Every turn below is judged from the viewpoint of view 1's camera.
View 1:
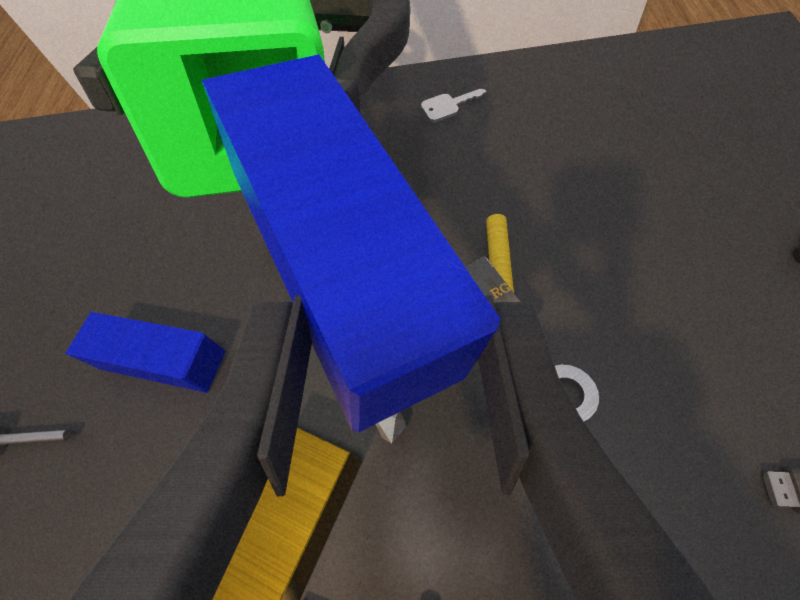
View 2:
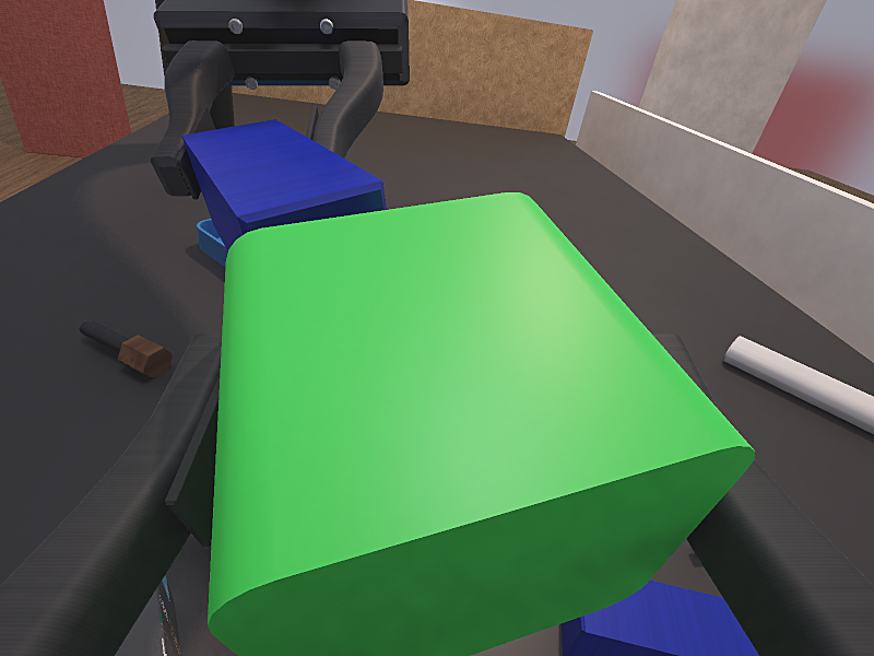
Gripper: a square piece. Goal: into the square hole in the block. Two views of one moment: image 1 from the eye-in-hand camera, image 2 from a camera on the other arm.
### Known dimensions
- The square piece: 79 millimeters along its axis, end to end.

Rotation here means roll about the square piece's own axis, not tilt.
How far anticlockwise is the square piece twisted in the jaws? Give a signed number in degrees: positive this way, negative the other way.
-5
